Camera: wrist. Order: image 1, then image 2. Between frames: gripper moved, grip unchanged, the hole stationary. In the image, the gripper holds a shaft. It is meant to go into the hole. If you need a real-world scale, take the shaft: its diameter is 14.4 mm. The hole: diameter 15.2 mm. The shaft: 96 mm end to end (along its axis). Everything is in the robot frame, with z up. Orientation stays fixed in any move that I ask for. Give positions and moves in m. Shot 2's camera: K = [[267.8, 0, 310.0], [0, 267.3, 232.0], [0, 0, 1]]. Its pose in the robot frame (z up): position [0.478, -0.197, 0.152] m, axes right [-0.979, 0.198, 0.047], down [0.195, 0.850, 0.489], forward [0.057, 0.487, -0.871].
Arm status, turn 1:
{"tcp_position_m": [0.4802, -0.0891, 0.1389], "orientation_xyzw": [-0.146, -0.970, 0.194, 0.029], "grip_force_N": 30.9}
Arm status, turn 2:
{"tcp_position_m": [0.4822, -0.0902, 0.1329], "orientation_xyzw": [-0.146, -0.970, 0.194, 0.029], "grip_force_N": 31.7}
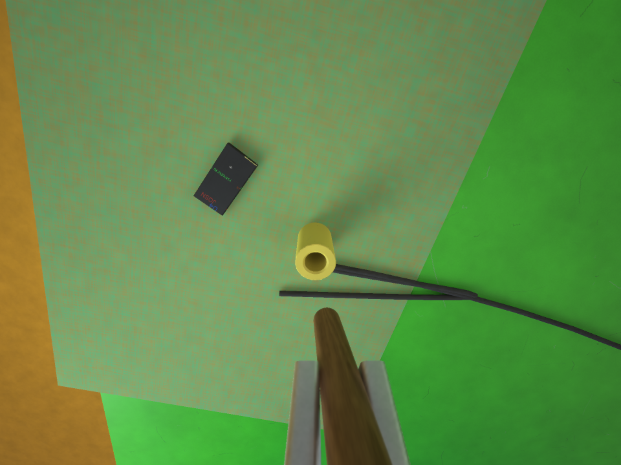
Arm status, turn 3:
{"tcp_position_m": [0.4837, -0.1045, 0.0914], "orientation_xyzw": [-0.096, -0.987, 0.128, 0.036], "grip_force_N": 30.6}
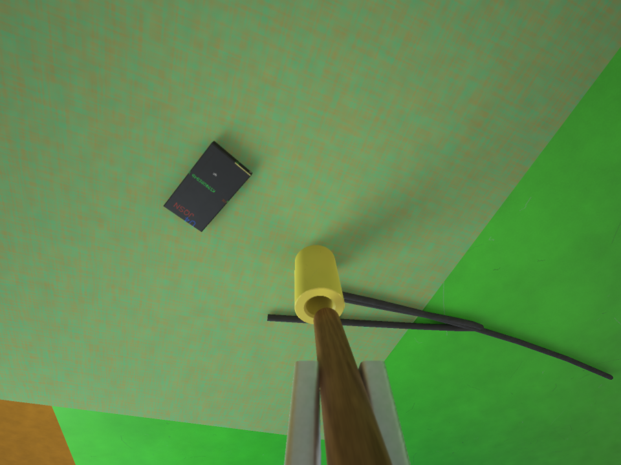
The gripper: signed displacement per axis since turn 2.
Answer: [0.0015, -0.0143, -0.0415]
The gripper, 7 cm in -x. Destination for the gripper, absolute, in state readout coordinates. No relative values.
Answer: [0.4137, -0.1045, 0.0914]
